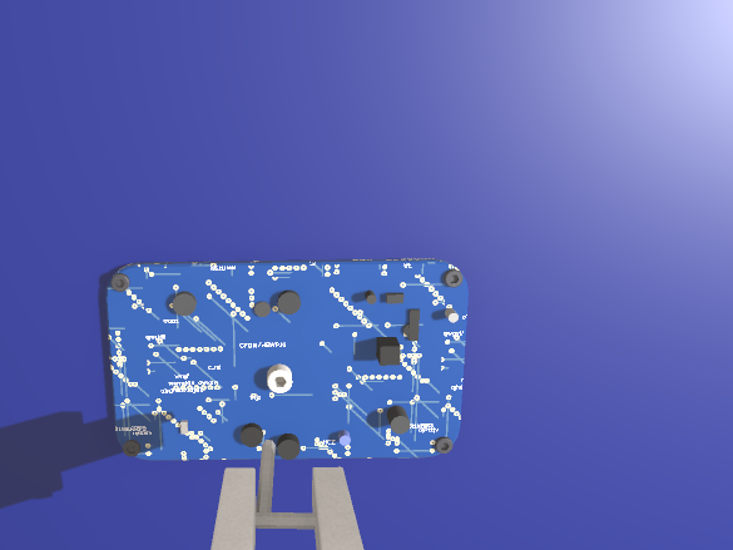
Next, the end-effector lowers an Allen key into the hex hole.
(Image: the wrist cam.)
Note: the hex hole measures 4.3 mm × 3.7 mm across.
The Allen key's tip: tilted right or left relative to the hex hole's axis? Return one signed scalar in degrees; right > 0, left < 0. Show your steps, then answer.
Tip at [268, 444]
30 mm back along its center line: [264, 505]
If it were straight, that would be at [269, 502]
The difference has a component of 5.2 px left
At about 3.98 px/mm, that's 5.2 / 3.98 = 1.3 mm
Its rear end leans asin(1.3 / 30) = 2° that way, so its tip points right
=> 2
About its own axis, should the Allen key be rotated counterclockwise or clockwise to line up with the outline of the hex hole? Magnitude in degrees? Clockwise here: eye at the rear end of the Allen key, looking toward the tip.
Hard to tell from this view: probably between 20° clockwise and 7° counterclockwise. I'd look again from closer, or from another side.
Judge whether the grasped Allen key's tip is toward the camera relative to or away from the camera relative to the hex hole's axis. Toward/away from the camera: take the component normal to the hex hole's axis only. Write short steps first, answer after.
Tip at [268, 444], hex hole at [279, 382]
Gap along the axis ≈ 31.1 mm
Pushed straight in, it lands at [268, 399]
Its miss has a component of 16.4 px away from the camera
Scale that way ≈ 2.82 px/mm
Offset = 16.4 / 2.82 = 5.8 mm
=> away
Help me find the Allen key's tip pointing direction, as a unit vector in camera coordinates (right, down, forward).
[0.05, -0.30, 0.95]
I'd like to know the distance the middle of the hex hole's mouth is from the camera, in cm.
25.1 cm
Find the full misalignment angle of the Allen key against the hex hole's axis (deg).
3°
